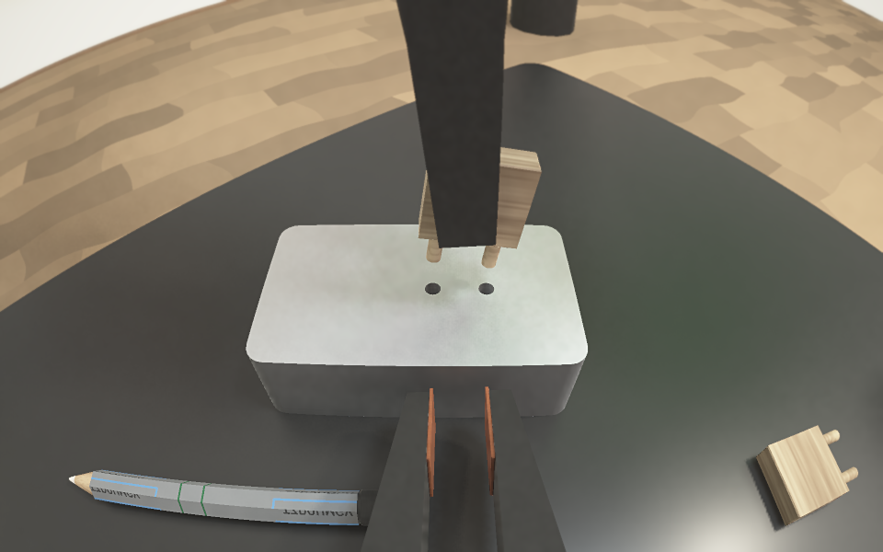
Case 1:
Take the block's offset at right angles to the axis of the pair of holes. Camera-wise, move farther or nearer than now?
Nearer
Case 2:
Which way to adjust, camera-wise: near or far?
Near.
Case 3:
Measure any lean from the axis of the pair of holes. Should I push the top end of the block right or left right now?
Left
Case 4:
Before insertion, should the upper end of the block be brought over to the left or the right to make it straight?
left
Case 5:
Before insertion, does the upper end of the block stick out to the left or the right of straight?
right
